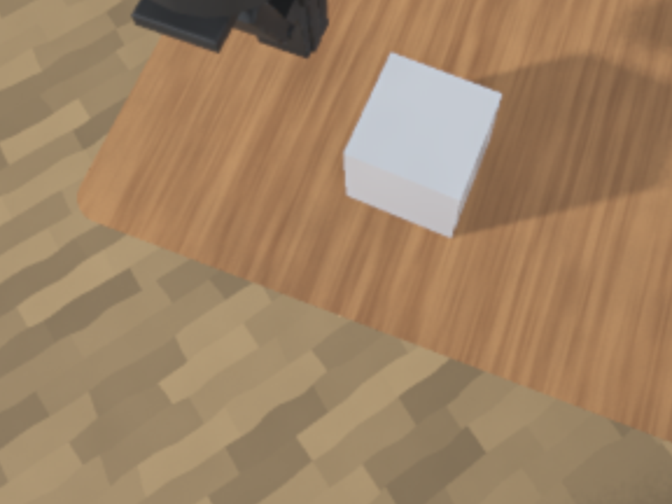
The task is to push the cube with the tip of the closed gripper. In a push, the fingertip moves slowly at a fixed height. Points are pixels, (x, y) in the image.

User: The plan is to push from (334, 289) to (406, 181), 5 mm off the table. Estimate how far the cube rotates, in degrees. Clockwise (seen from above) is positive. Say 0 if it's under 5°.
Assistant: 0
